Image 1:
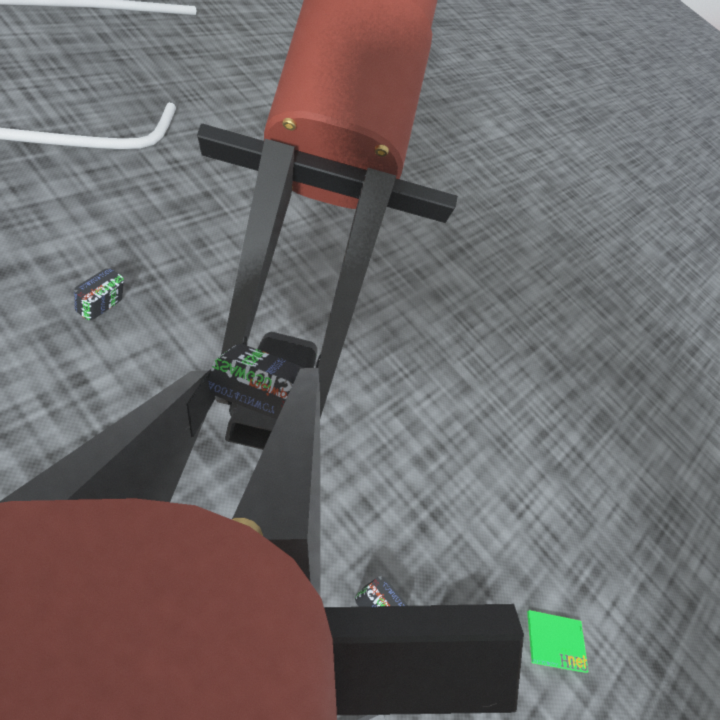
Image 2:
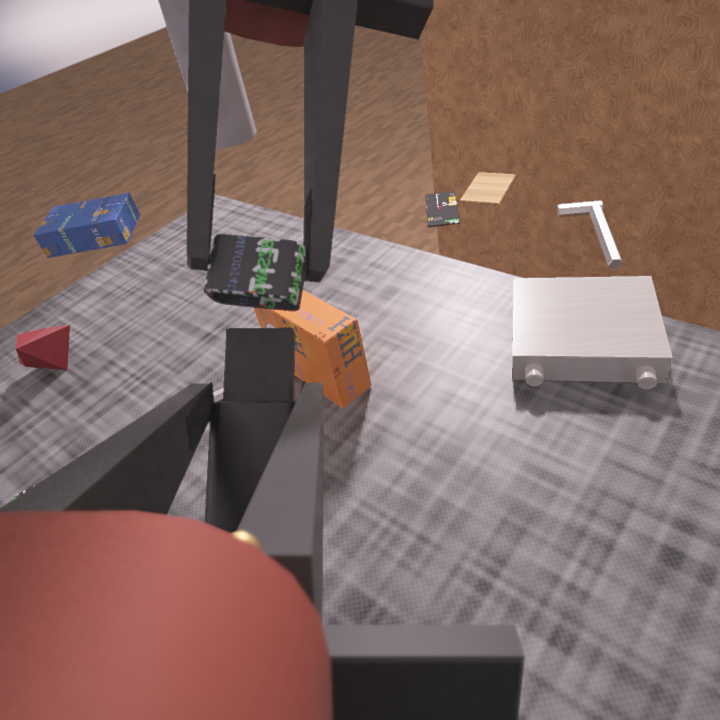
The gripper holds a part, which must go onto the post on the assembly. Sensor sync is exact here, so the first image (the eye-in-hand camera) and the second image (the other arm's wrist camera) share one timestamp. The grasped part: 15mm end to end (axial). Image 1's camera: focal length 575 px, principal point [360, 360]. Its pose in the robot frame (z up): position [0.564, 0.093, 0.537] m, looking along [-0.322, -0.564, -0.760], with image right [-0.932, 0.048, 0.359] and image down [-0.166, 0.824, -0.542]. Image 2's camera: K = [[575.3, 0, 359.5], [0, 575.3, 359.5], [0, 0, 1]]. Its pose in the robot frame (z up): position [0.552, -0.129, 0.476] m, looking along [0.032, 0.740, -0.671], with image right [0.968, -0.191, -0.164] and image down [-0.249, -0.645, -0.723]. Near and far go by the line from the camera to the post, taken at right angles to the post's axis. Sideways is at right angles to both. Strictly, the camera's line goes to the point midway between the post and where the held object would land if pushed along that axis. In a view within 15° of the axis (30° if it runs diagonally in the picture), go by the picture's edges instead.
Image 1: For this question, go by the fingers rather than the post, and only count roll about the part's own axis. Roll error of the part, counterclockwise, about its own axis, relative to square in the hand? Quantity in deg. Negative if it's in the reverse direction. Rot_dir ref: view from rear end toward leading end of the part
-21
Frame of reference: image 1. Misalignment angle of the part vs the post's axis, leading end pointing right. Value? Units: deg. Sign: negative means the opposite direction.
+8
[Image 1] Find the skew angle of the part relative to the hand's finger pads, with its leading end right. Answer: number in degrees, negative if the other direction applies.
+7
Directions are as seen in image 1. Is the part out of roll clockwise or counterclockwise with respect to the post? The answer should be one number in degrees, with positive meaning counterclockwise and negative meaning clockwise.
-5
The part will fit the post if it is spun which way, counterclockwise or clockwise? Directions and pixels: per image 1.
counterclockwise
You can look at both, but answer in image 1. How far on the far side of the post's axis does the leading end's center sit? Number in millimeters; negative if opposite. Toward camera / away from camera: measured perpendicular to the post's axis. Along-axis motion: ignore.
-22.4
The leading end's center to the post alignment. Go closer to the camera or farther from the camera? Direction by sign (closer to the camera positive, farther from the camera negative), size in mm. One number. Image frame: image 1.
-22.4
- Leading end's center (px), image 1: [265, 372]
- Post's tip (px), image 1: [256, 437]
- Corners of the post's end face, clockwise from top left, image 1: [228, 419], [289, 434], [284, 454], [224, 440]
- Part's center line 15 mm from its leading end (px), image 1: [250, 387]
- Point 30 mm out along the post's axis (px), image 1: [239, 485]
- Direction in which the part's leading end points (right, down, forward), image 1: [0.12, -0.26, 0.96]
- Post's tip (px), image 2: [261, 331]
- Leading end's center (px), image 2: [252, 301]
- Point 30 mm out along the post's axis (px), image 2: [264, 237]
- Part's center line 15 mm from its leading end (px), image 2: [261, 247]
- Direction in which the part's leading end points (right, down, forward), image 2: [-0.13, 0.97, -0.21]
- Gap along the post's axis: 1.8 mm
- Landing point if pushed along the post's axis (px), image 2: [251, 307]
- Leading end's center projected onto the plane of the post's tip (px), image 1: [266, 370]
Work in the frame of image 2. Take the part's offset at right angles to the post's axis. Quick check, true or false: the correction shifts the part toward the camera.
False
